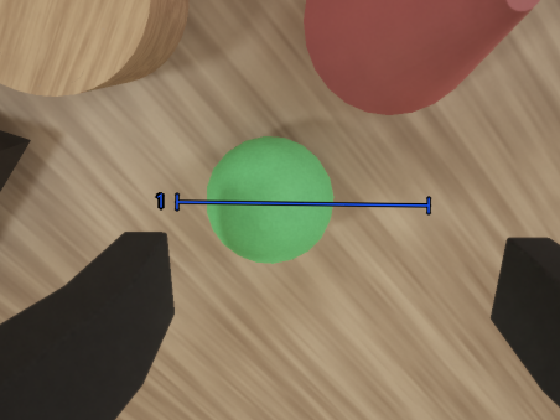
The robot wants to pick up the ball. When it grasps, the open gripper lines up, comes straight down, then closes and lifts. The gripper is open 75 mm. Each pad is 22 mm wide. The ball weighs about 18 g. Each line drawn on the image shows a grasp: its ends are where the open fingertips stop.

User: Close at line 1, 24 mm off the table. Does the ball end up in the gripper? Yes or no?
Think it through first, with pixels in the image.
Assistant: Open fingertips: [177, 201] and [428, 205]
Way in: clear.
The fingers overlap it by 15 mm from their tips.
Width at the pads: 37 mm
Once gripped, the pads press on it about 10° from head-on.
Weight: about 18 g
Center of mass: [270, 200], 1 mm horizontally from the middle of where it's gripped
The pads can hold that.
Answer: Yes
